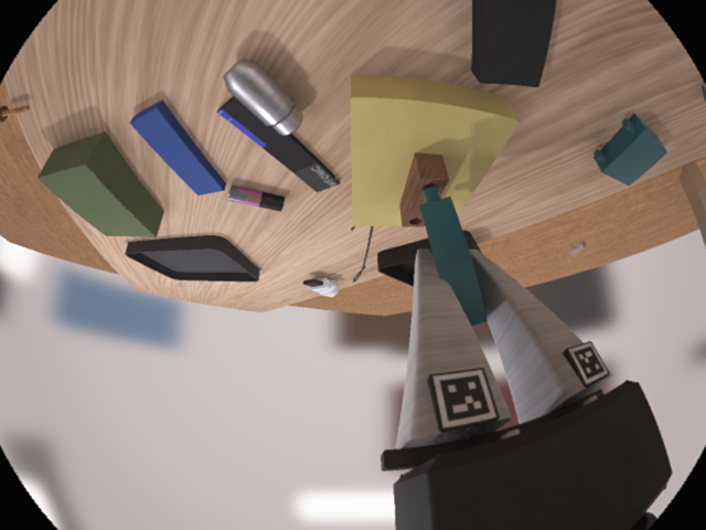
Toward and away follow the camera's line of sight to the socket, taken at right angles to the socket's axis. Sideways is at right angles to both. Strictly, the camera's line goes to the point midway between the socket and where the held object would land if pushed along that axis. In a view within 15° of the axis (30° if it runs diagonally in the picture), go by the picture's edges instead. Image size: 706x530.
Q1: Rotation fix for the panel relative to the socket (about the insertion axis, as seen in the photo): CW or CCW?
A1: CW

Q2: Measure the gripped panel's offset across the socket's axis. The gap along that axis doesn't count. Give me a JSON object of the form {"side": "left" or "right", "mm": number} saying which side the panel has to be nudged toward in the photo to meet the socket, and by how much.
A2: {"side": "left", "mm": 7.2}

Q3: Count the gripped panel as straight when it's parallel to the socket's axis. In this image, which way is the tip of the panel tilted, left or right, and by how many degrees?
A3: Left, 8 degrees

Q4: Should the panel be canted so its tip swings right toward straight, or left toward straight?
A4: Right

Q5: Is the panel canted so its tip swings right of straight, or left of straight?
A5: Left

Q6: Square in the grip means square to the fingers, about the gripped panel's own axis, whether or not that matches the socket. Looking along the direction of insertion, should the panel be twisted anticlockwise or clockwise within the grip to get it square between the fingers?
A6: clockwise
